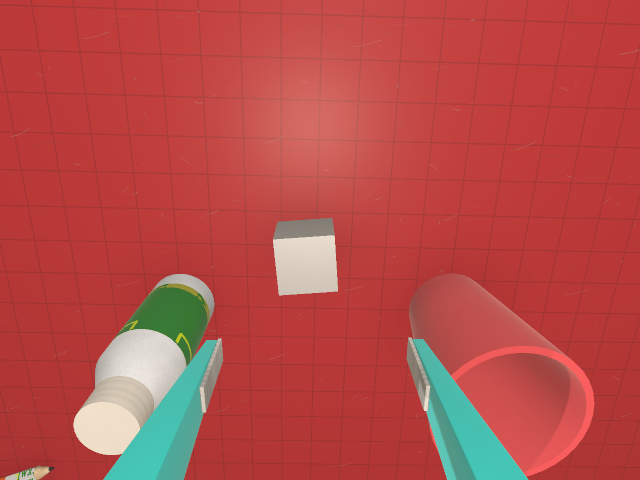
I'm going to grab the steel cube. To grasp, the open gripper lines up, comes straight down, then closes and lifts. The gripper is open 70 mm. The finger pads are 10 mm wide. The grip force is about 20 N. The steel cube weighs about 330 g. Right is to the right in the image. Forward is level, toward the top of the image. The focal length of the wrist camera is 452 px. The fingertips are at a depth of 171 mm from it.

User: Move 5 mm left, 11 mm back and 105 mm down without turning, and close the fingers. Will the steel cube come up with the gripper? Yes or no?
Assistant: Yes
